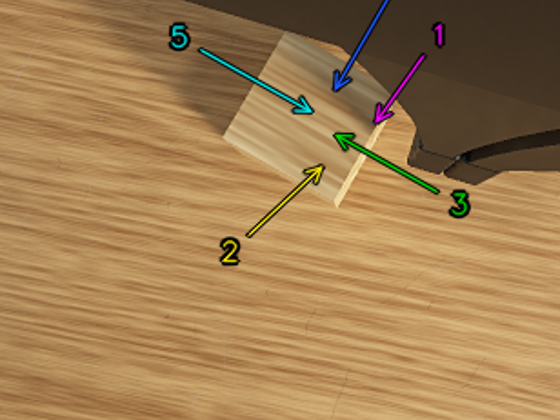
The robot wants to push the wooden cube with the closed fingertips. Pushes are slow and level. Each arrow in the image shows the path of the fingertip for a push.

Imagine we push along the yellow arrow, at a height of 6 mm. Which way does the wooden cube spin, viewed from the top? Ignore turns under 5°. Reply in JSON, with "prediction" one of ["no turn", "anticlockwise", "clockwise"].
{"prediction": "anticlockwise"}
